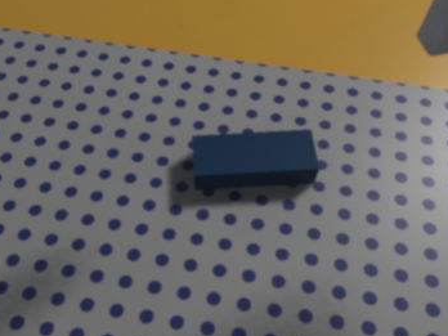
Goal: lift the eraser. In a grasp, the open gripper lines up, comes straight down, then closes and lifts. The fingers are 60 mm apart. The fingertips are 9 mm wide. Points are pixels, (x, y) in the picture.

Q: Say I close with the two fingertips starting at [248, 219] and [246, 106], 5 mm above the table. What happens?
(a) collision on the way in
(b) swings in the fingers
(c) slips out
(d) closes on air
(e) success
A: e
